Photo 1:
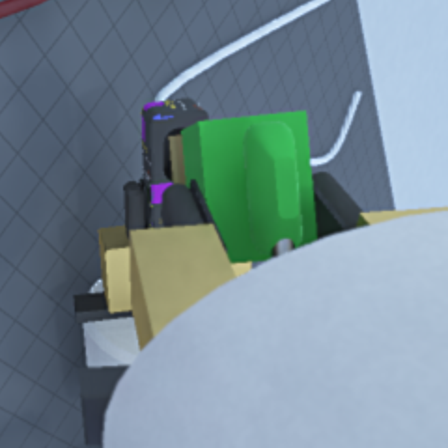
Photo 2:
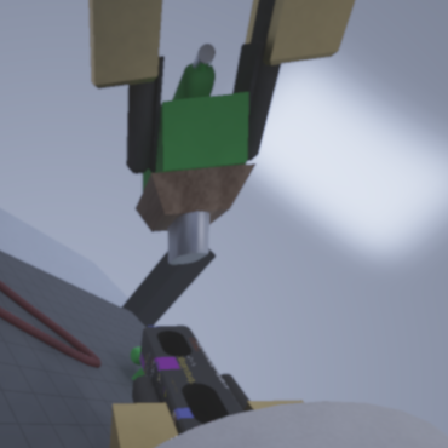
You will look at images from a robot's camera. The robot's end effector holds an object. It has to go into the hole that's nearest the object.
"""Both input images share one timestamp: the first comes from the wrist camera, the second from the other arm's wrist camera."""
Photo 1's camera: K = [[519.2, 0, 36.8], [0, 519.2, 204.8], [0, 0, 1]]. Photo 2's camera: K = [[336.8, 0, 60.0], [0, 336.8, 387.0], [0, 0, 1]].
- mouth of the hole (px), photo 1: (178, 155)
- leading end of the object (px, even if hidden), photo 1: (209, 189)
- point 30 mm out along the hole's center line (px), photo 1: (205, 190)
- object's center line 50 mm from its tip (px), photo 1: (271, 188)
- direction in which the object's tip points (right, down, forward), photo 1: [0.05, -0.02, 1.00]
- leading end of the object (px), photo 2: (187, 259)
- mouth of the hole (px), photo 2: (173, 342)
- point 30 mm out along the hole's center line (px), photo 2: (187, 271)
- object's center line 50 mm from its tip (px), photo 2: (187, 104)
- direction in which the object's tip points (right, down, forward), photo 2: [0.07, 0.98, 0.17]
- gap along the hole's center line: 33.7 mm
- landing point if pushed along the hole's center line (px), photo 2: (172, 340)
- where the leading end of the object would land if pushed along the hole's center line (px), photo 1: (178, 150)
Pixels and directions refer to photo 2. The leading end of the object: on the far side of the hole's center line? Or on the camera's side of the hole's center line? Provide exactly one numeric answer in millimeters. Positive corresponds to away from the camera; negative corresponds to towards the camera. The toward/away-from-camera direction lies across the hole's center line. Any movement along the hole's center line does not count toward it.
2.0
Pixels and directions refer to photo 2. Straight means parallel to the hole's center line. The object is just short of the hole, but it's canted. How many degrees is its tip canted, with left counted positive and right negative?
-11°
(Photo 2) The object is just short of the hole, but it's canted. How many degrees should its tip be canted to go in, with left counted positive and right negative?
+11°
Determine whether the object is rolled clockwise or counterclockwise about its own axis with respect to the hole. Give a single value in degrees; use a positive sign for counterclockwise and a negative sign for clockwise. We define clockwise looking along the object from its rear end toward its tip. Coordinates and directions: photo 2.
-1
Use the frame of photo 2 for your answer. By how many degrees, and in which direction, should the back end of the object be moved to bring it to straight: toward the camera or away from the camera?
25°, toward the camera
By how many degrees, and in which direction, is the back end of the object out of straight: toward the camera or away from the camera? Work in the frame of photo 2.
25°, away from the camera
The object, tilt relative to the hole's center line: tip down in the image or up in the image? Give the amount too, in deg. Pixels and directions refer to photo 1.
down, 26°
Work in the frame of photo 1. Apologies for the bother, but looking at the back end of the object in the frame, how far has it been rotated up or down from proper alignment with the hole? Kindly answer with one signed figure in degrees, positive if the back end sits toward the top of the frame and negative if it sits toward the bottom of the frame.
+26°
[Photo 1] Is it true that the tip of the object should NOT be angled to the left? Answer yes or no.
no
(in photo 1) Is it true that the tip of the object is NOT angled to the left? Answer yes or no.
yes
